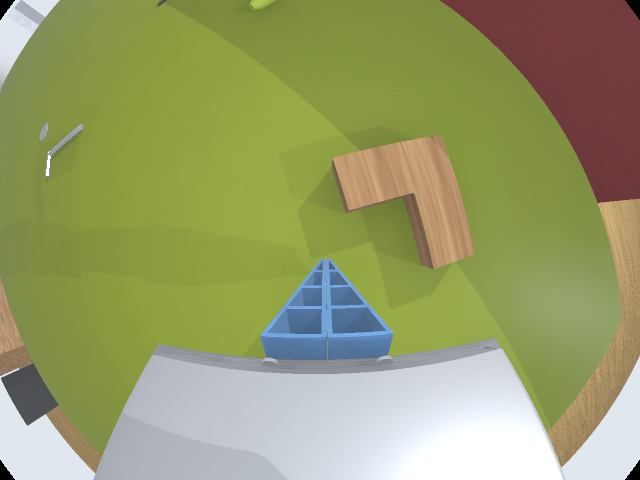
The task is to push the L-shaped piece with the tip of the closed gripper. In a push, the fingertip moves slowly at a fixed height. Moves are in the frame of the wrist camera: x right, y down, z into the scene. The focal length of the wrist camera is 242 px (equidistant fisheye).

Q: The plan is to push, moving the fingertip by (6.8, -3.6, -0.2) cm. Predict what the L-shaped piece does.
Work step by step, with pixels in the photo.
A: The push goes from (325, 270) to (443, 204).
In the photo, it goes mostly right.
The center of mass is at (413, 193).
The push's line passes below the center of mass.
Pushing right, below the center of mass, turns it counterclockwise.
Answer: It slides, and turns counterclockwise by about 30° (seen from above).
